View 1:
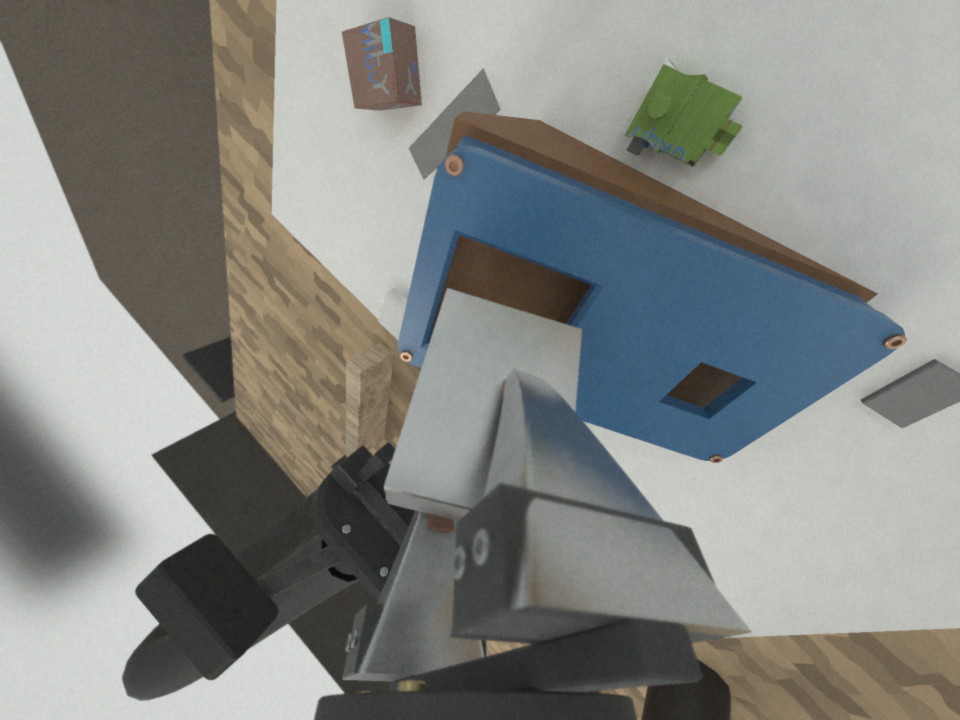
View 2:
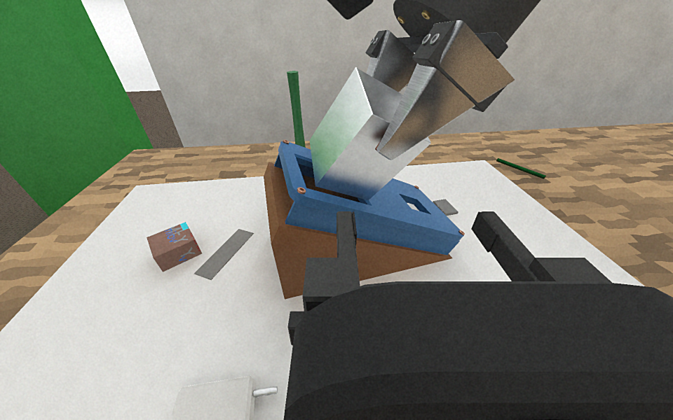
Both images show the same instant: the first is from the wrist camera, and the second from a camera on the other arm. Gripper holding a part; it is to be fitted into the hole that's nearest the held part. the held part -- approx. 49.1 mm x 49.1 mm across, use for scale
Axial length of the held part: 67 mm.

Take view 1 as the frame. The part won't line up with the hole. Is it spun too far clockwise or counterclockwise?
It's spun 3° too far counterclockwise.
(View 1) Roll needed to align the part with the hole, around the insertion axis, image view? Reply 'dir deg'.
cw 3
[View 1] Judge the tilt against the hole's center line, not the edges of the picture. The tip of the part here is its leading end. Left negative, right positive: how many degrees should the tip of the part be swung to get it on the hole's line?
-3°
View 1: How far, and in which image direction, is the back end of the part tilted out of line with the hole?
3° to the left
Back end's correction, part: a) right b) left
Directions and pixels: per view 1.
a
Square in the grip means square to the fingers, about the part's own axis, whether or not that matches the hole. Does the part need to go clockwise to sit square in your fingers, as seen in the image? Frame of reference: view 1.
Yes
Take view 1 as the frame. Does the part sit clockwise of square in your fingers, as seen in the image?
No
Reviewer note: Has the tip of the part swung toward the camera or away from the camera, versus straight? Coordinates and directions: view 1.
The tip has swung 20° toward the camera.
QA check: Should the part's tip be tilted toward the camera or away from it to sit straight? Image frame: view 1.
The tip should be tilted 20° away from the camera.
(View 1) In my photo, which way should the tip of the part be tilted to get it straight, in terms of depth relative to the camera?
Away from the camera
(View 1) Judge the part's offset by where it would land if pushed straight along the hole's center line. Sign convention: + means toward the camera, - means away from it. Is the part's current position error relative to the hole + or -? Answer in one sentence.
The error is -.
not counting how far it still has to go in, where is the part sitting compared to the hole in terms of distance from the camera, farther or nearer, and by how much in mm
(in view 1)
farther, 4 mm
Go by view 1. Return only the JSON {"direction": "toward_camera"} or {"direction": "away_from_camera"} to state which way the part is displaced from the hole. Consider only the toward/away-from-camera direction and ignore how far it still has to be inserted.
{"direction": "away_from_camera"}
